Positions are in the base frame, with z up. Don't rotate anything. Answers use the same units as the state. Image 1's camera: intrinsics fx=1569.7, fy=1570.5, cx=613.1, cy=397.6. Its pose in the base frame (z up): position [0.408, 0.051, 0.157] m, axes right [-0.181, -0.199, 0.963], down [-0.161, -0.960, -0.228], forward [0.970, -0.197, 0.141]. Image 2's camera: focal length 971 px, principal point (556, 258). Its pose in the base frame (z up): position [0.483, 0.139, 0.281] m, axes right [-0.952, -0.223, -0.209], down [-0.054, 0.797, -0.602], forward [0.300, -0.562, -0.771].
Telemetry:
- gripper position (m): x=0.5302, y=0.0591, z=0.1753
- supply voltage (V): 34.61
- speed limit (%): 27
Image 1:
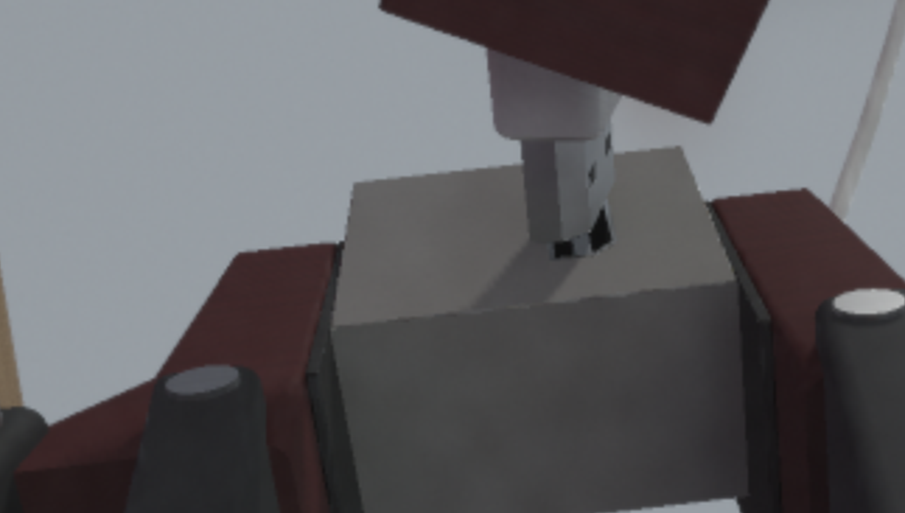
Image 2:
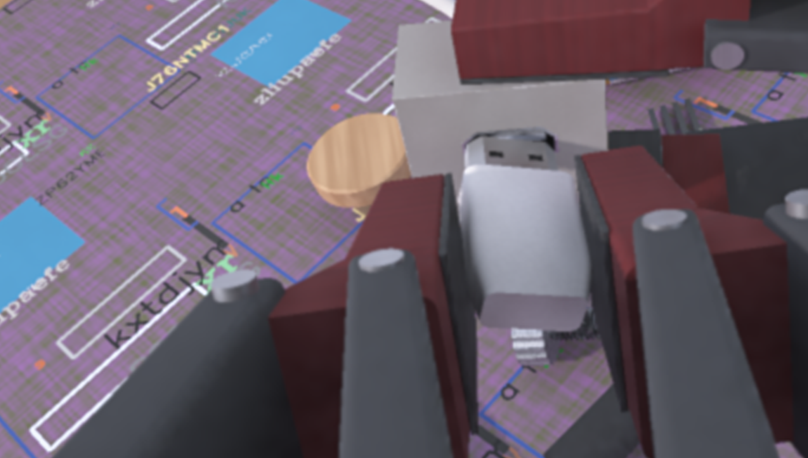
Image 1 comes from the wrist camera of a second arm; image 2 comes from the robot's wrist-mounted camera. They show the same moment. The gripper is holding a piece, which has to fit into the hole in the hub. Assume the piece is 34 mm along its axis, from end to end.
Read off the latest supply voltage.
34.61 V
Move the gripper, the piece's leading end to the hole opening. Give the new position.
x=0.5307, y=0.0577, z=0.1753
